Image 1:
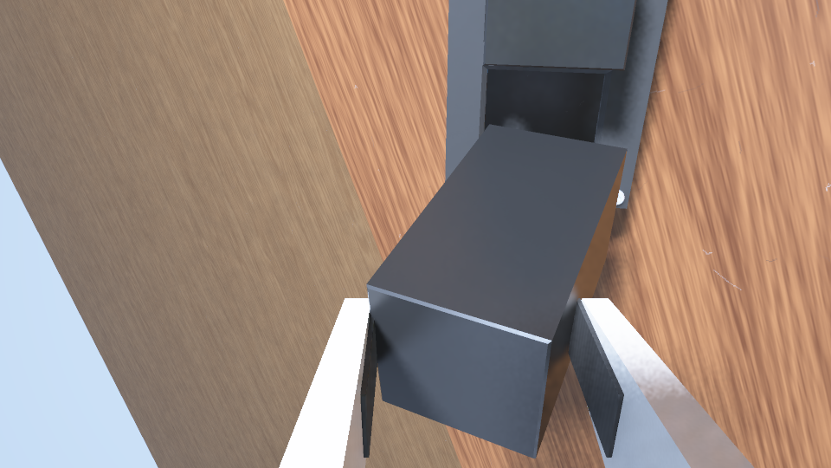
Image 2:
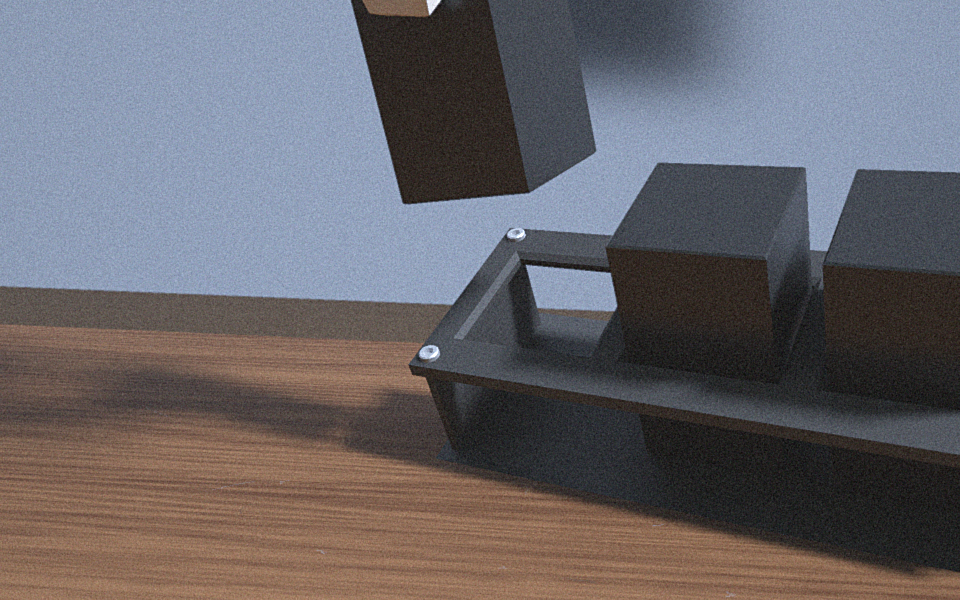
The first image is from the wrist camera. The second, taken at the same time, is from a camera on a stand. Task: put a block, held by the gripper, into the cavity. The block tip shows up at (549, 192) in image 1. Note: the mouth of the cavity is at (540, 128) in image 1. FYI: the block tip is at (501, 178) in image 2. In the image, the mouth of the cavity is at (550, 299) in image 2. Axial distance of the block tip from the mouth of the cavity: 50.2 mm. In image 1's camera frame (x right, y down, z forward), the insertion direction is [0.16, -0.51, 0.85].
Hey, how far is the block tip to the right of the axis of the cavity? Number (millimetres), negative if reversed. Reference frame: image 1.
2.5

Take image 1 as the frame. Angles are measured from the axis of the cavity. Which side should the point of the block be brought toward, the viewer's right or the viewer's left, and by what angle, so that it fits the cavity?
The viewer's left, 17°

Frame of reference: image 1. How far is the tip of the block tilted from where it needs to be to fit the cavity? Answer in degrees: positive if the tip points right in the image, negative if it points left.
+17°

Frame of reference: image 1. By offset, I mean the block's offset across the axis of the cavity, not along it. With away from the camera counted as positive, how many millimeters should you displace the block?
-4.7 mm

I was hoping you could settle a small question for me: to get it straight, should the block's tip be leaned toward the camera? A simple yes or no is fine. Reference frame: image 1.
No

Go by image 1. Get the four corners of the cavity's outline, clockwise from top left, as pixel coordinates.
(487, 70), (606, 75), (589, 182), (481, 175)

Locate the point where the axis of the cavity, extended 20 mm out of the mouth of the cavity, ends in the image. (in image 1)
(540, 147)

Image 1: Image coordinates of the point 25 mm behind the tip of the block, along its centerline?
(527, 234)

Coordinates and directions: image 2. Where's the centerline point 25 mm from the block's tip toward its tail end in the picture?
(483, 99)

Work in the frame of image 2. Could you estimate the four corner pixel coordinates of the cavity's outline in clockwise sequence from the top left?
(518, 254), (636, 265), (586, 352), (461, 335)

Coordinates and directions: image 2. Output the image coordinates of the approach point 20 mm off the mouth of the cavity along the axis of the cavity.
(538, 252)

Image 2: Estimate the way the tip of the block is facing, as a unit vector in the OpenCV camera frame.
[0.22, 0.93, 0.30]

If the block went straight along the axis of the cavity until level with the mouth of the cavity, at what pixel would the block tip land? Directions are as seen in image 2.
(535, 304)

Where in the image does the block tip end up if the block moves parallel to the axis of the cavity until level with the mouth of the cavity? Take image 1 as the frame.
(546, 138)

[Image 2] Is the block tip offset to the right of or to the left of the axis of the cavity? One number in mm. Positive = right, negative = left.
-5.3

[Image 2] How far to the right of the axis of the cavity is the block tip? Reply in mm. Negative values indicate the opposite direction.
-5.3
